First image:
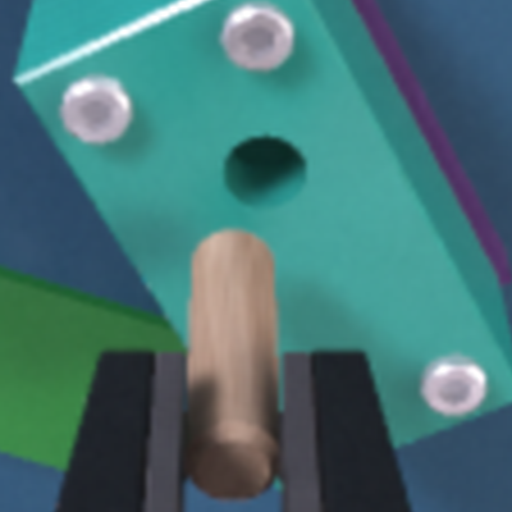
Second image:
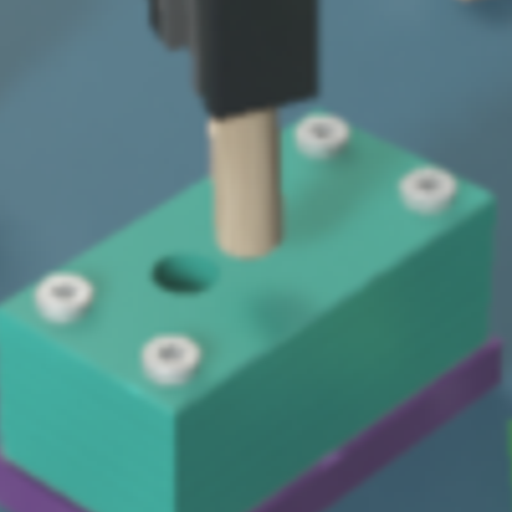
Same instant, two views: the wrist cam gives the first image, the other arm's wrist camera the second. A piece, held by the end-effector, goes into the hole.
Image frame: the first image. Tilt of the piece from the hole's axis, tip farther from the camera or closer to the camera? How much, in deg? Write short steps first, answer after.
Tip at [233, 260]
30 mm back along its center line: [233, 468]
If it were straight, that would be at [231, 482]
The difference has a component of 13.8 px closer to the camera
At about 10.29 px/mm, that's 13.8 / 10.29 = 1.3 mm
Its rear end leans asin(1.3 / 30) = 2° that way, so its tip points farther from the camera
So: Farther, 2°
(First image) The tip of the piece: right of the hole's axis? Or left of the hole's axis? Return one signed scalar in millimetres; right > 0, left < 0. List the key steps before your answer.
Tip at [233, 260], hole at [264, 172]
Gap along the axis ≈ 4.5 mm
Pushed straight in, it lands at [233, 233]
Its miss has a component of 32.1 px left
Scale that way ≈ 10.79 px/mm
Offset = 32.1 / 10.79 = 3.0 mm
So: -3.0
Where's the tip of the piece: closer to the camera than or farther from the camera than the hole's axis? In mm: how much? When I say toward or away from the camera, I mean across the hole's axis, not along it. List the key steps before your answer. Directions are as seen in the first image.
The first image: tip at [233, 260], hole at [264, 172]
The second image: tip at [250, 243], hole at [185, 273]
Let g be the gap along the axis, d the offset away from the first image's camera, and s the offset to the right in the first image
s ≈ -3.0 mm
In the first image it looks 7.9 mm out along the axis: 0.51 g + 0.86 d + 0.02 s = 7.9
In the second image it looks 3.3 mm out along the axis: 0.8 g + 0.2 d + 0.56 s = 3.3
Solving: g = 4.6 mm, d = 6.5 mm
So: Farther, 6.5 mm
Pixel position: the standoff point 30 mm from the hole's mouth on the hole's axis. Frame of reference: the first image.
[270, 374]
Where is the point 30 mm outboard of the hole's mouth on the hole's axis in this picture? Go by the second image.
[183, 44]
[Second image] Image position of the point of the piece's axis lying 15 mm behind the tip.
[245, 130]
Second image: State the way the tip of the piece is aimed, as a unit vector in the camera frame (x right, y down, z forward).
[0.07, 0.78, 0.62]
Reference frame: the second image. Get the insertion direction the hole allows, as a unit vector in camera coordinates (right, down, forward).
[0.03, 0.79, 0.61]
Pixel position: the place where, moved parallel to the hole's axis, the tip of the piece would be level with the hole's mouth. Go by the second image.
[250, 276]
